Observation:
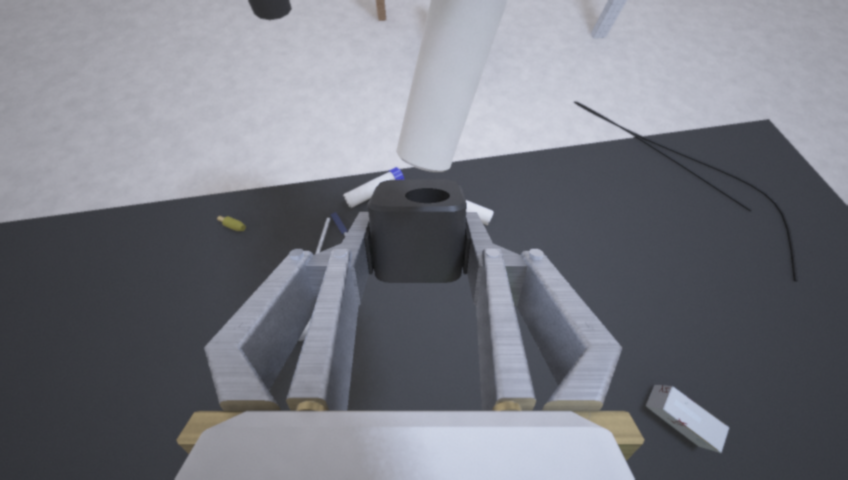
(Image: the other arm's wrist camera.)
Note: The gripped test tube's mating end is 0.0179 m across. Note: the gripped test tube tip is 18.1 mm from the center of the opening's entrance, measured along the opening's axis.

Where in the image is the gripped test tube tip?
(422, 161)
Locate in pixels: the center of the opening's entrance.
(427, 195)
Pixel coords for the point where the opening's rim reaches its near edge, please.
(427, 203)
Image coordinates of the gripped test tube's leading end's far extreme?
(423, 153)
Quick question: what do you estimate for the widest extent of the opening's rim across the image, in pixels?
45
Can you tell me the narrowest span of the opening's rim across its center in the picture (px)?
15
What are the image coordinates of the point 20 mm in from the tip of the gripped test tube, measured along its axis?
(442, 93)
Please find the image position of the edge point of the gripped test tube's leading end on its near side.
(421, 169)
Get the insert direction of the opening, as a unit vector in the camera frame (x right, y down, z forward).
[0.00, 0.88, 0.48]
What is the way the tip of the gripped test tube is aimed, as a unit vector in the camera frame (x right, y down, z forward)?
[-0.28, 0.80, 0.53]
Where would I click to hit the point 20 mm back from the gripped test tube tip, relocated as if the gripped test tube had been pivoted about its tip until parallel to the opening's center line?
(422, 90)
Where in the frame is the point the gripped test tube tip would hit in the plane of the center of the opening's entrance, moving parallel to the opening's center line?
(422, 213)
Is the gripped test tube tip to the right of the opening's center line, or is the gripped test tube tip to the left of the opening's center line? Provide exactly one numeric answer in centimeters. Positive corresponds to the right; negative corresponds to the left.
-0.18
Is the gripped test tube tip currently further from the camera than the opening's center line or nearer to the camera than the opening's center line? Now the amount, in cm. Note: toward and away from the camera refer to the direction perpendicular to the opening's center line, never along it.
1.89 cm nearer
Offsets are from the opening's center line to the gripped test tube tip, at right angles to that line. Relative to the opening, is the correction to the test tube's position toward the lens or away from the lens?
Away from the lens
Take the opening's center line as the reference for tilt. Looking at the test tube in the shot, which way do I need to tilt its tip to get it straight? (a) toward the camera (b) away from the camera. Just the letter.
a
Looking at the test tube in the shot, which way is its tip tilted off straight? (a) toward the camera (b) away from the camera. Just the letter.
b
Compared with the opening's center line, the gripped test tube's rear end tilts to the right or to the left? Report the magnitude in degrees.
16 deg right
